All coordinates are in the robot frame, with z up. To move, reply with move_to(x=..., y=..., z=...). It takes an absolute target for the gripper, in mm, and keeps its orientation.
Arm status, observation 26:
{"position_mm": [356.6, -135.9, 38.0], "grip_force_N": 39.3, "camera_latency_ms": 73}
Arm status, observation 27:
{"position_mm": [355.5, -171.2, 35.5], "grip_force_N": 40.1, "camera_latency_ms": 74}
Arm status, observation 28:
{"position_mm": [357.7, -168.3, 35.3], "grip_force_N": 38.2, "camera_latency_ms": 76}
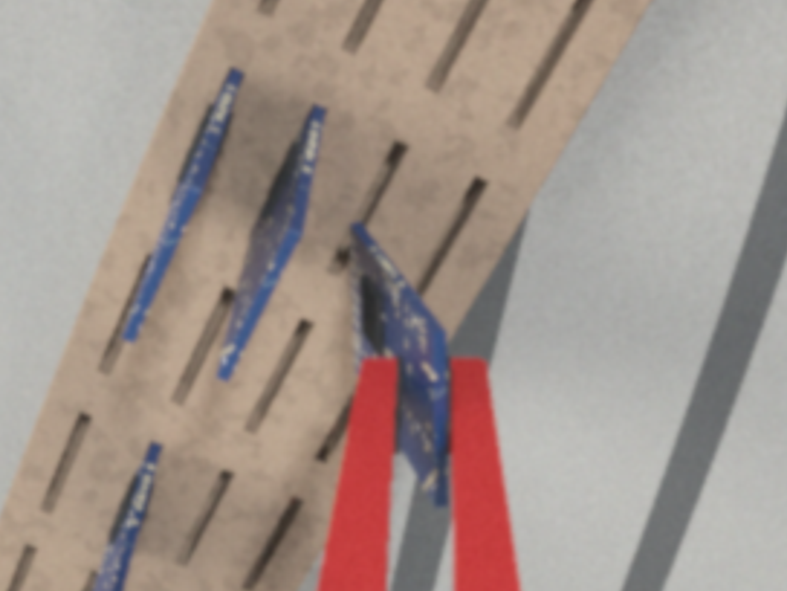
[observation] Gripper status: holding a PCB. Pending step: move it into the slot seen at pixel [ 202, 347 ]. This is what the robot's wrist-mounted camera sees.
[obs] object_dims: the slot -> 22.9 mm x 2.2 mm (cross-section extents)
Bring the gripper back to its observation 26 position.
move_to(x=356.6, y=-135.9, z=38.0)
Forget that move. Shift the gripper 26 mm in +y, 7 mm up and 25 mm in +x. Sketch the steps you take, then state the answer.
Now at [357.7, -168.3, 35.3]
Move by [25.0, 26.0, 7.0]
x: 357.7 + 25.0 = 382.7
y: -168.3 + 26.0 = -142.3
z: 35.3 + 7.0 = 42.3
Answer: move_to(x=382.7, y=-142.3, z=42.3)
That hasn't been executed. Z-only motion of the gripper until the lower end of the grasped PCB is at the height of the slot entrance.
move_to(x=357.7, y=-168.3, z=31.8)
